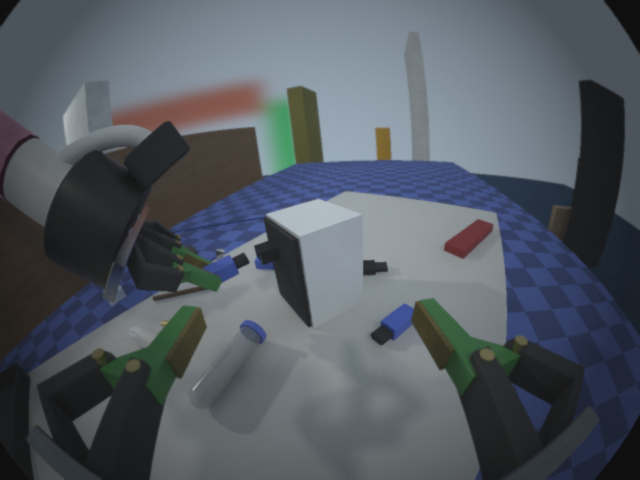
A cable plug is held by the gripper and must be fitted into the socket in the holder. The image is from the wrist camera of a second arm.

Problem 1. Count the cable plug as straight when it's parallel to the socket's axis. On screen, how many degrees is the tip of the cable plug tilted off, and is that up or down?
7.1°, up

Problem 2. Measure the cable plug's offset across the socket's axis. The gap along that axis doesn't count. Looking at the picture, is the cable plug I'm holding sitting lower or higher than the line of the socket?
higher

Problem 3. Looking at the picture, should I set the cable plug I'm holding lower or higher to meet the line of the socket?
lower
